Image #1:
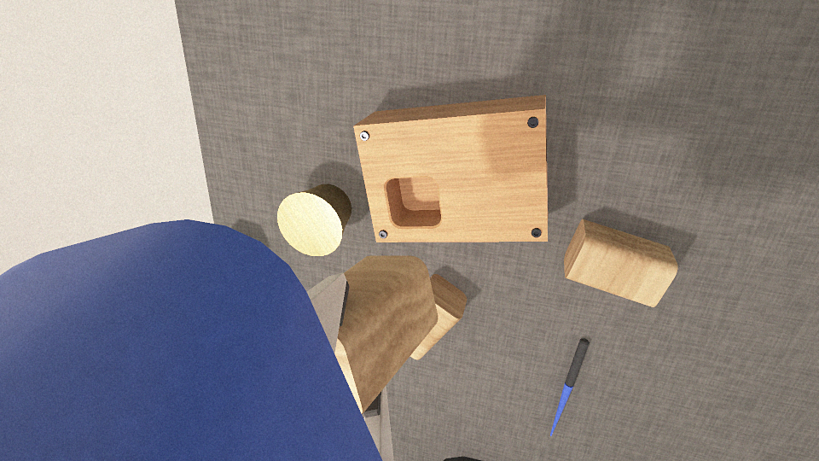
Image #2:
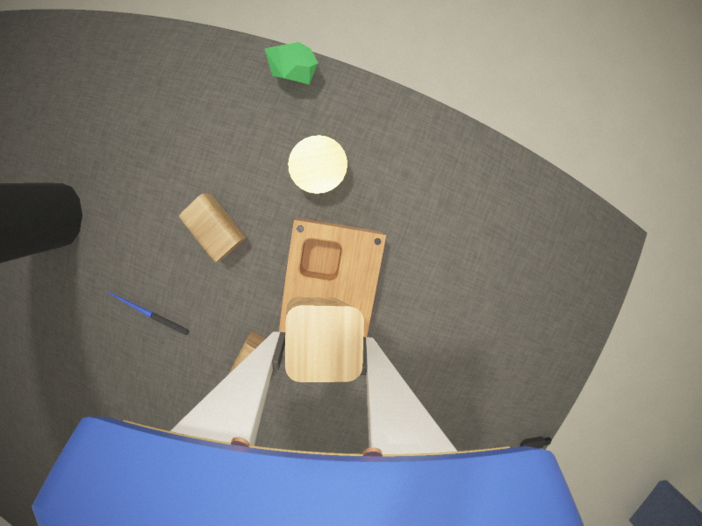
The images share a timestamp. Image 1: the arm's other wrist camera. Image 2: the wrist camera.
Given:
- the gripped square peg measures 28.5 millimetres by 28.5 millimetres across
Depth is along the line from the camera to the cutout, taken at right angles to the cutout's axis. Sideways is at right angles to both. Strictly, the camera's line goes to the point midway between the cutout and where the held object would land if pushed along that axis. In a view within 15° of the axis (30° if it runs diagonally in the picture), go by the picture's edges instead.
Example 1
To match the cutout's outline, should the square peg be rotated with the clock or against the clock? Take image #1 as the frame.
with

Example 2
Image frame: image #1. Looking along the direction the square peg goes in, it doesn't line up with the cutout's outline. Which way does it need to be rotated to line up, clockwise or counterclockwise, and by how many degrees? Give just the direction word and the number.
clockwise 7

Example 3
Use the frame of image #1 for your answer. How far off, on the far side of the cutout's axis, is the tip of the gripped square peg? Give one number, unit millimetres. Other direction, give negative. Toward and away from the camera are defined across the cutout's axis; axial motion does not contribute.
-12.3

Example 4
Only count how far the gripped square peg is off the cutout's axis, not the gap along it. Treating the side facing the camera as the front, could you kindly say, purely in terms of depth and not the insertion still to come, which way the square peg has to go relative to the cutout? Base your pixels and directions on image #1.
Toward the back

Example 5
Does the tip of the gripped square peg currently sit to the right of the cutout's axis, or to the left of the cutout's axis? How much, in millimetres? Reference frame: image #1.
right, 13.9 mm

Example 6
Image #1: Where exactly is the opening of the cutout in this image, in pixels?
(413, 203)

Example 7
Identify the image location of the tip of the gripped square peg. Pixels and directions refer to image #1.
(398, 291)

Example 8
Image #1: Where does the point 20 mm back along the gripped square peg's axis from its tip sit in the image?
(368, 320)

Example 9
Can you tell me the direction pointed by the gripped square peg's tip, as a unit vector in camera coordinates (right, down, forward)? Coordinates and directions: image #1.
[0.48, -0.36, 0.80]

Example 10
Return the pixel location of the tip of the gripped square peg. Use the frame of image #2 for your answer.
(314, 325)

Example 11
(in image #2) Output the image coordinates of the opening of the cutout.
(320, 259)

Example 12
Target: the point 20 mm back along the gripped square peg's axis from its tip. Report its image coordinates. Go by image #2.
(318, 332)

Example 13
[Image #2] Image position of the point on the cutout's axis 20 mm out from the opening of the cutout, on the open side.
(319, 264)

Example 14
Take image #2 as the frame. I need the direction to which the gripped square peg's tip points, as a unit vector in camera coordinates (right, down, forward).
[-0.20, 0.03, 0.98]

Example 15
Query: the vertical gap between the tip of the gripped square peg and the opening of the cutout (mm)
87.7 mm

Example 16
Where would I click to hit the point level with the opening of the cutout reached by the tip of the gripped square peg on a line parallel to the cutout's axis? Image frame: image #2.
(319, 284)

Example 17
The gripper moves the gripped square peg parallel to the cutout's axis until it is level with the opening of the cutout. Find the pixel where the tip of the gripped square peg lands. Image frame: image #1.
(445, 198)
